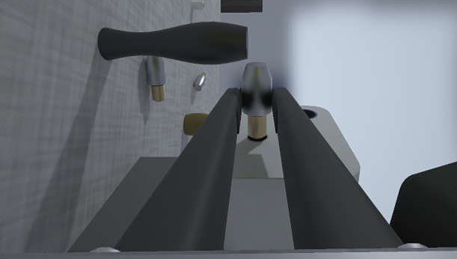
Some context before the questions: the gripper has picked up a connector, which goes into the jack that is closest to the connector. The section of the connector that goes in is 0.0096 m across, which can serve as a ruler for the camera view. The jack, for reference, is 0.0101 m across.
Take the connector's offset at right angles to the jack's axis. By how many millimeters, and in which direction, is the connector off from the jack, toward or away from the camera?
1.9 mm toward the camera
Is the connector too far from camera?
No
